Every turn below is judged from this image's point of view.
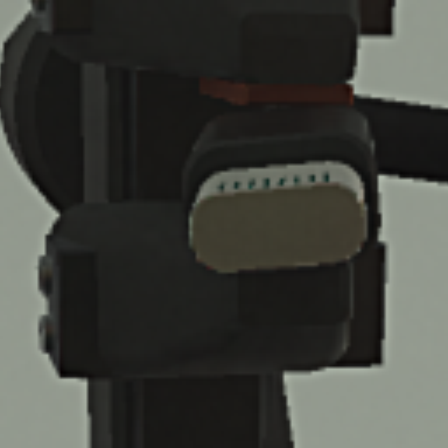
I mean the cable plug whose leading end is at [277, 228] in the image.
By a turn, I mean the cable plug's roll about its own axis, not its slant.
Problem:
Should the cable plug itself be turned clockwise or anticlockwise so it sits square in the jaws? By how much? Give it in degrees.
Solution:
clockwise, 6°
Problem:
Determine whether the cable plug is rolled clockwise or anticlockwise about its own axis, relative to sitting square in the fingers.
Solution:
anticlockwise
